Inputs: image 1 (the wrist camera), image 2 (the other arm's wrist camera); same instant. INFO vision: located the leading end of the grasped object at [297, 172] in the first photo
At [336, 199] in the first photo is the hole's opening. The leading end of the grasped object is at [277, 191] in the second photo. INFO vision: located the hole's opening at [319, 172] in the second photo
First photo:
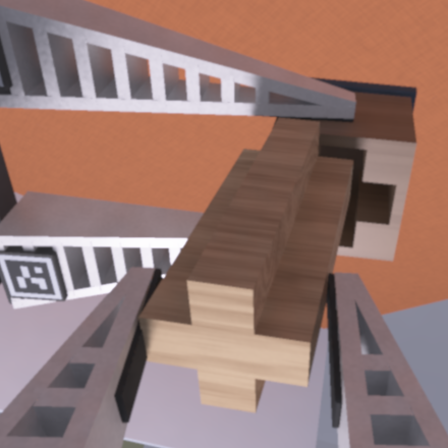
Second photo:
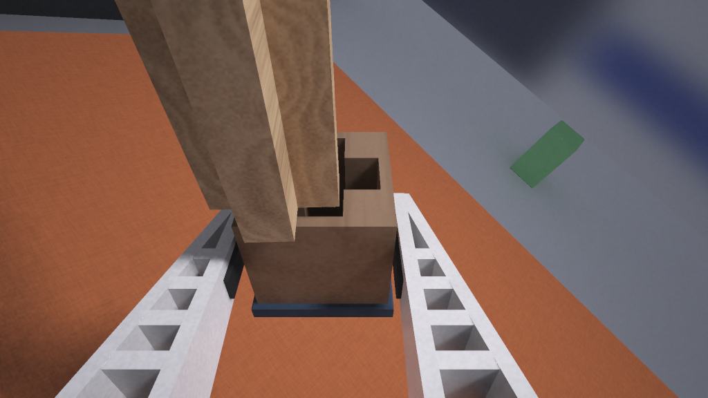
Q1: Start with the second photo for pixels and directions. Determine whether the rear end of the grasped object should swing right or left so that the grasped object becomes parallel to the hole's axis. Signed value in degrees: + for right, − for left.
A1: 1

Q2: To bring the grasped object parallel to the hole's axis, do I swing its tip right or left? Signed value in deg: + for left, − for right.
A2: 1

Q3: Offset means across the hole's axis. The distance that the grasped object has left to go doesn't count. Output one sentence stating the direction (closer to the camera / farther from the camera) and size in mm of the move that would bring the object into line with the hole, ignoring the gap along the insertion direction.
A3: Move it 8.5 mm farther from the camera.

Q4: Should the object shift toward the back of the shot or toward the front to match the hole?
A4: Toward the back

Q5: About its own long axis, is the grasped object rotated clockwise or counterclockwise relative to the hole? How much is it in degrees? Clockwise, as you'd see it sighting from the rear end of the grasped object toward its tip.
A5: counterclockwise, 1 deg

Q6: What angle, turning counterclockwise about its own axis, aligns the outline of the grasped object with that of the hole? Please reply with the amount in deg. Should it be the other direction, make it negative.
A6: -1

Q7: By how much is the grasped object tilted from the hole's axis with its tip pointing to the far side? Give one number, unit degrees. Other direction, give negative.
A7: 4

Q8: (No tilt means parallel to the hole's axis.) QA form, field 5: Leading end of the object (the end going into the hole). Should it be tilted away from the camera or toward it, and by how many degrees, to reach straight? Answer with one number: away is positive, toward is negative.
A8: -4°

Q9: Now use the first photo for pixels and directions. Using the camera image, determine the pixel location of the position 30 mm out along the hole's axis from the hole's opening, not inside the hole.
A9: [328, 269]

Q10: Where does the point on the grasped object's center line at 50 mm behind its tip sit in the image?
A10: [245, 301]

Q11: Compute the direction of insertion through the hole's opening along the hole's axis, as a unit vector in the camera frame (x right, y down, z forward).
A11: [0.11, -0.61, 0.78]

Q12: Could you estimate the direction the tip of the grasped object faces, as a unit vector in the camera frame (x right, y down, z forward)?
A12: [0.18, -0.60, 0.78]

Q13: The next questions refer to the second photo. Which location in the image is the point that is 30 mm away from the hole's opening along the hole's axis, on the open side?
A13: [309, 48]

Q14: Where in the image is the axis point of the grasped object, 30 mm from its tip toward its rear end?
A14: [246, 59]

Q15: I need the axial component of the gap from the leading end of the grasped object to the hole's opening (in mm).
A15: 3.5 mm

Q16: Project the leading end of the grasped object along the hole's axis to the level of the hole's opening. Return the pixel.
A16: [279, 202]

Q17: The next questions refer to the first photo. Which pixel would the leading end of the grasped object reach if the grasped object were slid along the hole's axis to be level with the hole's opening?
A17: [298, 166]

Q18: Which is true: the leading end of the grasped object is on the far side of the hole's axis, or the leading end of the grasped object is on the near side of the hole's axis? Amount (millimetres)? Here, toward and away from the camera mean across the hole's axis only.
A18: near side, 7.4 mm

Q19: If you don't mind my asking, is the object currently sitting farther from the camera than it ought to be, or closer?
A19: closer
